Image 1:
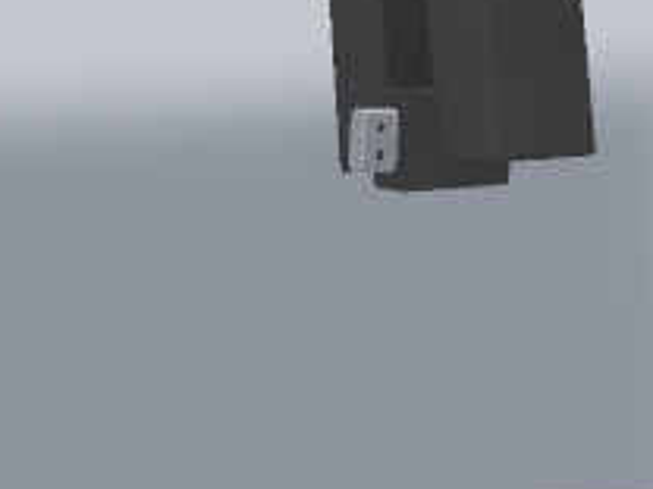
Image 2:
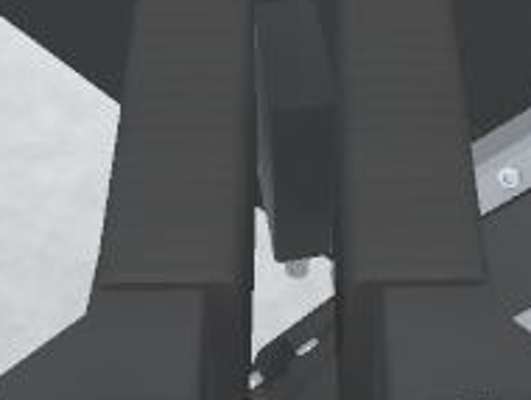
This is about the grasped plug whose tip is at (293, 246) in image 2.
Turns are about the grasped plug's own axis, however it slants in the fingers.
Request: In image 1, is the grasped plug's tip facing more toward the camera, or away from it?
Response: toward
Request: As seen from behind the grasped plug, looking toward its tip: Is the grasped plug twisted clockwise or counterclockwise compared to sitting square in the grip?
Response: counterclockwise
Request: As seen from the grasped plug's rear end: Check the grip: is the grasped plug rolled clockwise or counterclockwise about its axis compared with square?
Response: counterclockwise
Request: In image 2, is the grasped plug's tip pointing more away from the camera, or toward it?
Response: away
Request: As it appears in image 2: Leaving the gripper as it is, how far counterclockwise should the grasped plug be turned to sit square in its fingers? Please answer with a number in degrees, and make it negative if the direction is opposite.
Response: -10
